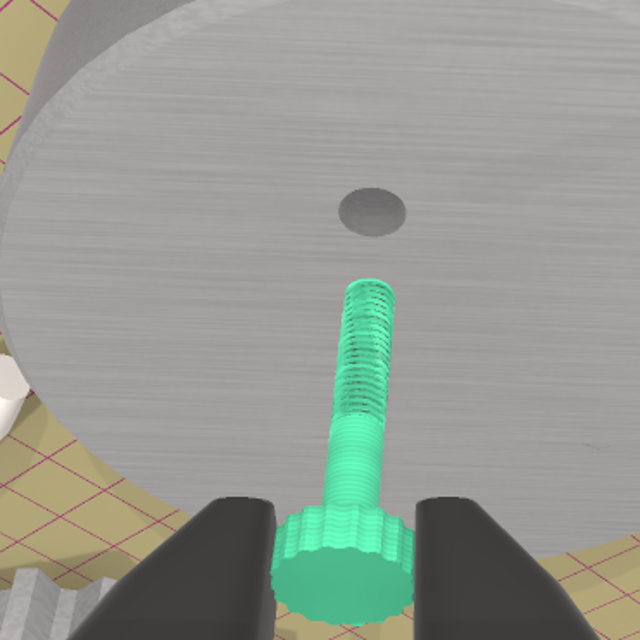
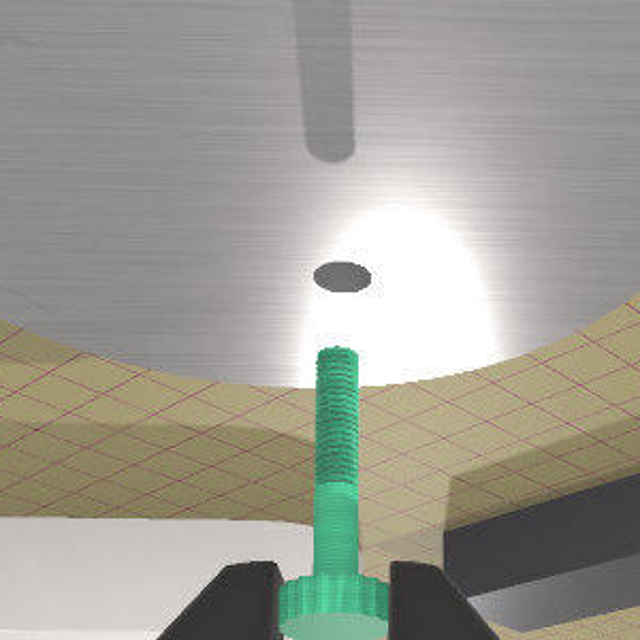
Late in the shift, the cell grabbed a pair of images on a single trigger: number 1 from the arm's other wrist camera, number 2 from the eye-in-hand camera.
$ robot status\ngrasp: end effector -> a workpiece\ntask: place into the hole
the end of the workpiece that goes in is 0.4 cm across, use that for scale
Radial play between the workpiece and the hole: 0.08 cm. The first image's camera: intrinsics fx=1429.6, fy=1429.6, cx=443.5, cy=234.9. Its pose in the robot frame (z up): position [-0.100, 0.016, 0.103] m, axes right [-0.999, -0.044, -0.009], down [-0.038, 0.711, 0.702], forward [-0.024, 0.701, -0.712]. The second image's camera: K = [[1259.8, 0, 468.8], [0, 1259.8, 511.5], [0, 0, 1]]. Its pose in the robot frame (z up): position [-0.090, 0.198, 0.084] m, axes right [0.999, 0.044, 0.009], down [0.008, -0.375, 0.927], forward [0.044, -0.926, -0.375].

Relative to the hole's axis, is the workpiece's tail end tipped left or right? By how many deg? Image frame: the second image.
right, 1°

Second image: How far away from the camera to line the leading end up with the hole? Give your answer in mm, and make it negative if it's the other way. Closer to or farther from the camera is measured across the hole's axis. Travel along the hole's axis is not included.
0.5

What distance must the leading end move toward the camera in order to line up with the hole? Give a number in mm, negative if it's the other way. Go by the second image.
-0.5

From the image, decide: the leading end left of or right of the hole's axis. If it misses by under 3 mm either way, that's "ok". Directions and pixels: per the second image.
ok
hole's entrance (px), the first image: (372, 212)
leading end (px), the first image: (370, 294)
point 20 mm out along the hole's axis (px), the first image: (359, 405)
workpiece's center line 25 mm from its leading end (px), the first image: (343, 575)
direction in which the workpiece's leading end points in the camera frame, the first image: [0.03, -0.70, 0.71]
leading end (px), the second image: (337, 355)
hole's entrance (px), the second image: (343, 277)
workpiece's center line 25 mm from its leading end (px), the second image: (335, 618)
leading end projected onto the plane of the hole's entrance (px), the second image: (340, 274)
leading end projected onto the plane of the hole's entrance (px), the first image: (375, 217)
